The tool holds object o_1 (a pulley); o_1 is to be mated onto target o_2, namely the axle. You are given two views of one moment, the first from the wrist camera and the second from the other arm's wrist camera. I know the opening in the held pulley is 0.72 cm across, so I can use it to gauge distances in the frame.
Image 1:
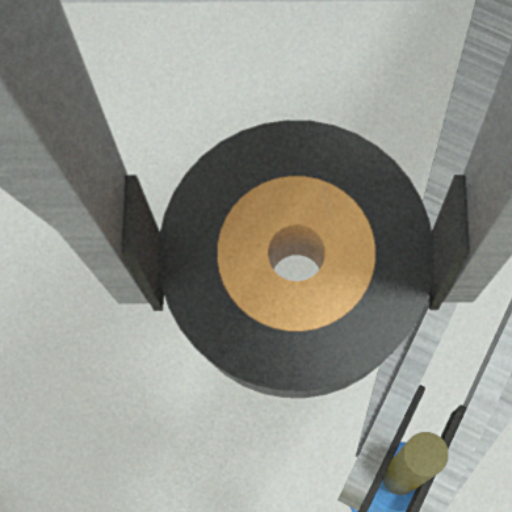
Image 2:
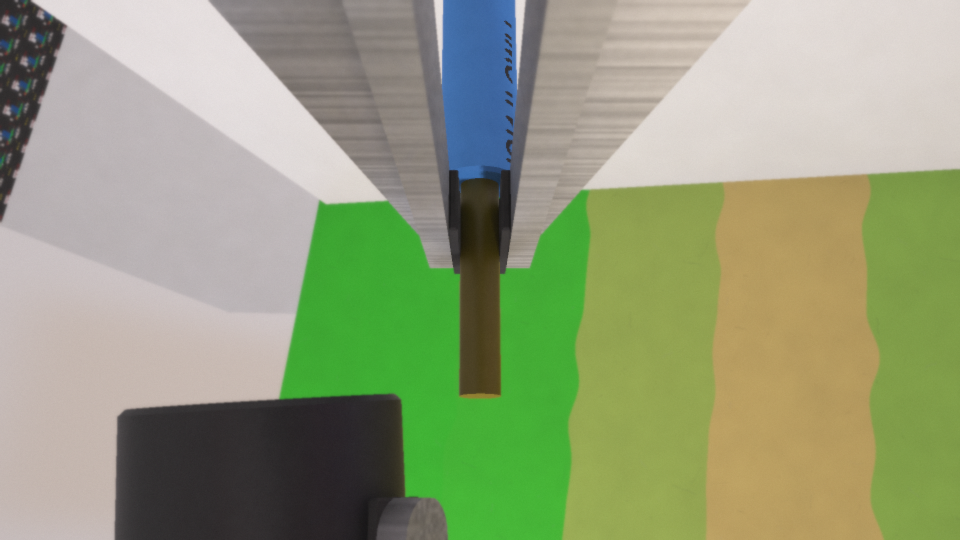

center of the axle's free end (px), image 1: (426, 454)
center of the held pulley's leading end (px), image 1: (296, 279)
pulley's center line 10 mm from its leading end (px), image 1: (296, 266)
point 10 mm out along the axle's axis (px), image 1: (436, 444)
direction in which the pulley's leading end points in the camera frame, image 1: [-0.03, 0.14, 0.99]
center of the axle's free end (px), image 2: (480, 396)
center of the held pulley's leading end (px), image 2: (267, 401)
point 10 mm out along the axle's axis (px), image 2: (480, 465)
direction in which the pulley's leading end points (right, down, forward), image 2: [-0.06, -0.98, 0.16]
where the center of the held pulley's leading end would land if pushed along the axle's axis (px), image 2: (268, 383)
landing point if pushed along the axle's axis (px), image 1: (296, 284)
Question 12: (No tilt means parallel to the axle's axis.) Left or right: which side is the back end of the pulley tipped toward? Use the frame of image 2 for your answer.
Right
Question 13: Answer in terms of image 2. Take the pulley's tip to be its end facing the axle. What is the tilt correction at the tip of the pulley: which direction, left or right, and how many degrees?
Right, 4°
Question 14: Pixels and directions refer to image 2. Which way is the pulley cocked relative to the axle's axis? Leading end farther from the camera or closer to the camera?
closer
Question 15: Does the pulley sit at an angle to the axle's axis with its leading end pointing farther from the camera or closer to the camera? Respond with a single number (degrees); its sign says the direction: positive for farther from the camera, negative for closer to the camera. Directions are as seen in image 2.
-6
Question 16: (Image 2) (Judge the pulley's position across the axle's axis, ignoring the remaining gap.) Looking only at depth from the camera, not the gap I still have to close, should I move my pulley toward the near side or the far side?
Toward the far side.
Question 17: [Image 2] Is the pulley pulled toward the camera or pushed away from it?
pulled
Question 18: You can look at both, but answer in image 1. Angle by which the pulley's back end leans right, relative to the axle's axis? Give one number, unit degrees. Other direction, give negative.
0
